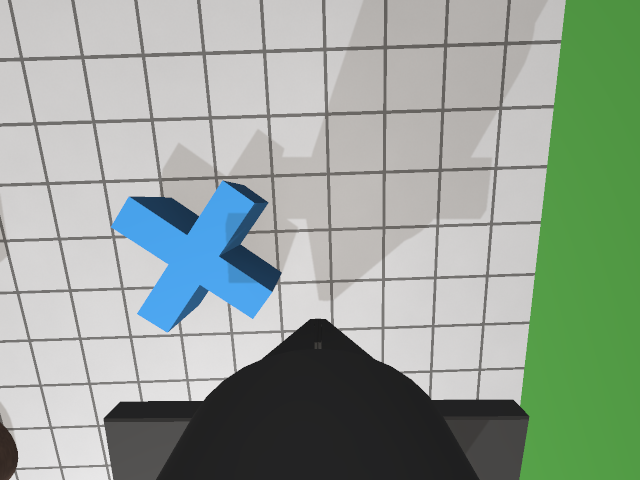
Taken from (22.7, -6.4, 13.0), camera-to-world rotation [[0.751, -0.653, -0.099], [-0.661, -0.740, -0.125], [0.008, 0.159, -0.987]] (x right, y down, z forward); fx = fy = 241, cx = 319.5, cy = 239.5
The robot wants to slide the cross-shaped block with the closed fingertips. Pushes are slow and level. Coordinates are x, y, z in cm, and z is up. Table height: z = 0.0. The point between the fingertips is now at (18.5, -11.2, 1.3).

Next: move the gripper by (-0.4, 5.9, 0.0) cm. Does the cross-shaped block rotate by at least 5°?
Yes.

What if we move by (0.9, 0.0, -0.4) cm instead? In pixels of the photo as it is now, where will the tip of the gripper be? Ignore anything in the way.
(331, 309)

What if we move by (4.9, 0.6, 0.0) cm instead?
(383, 255)
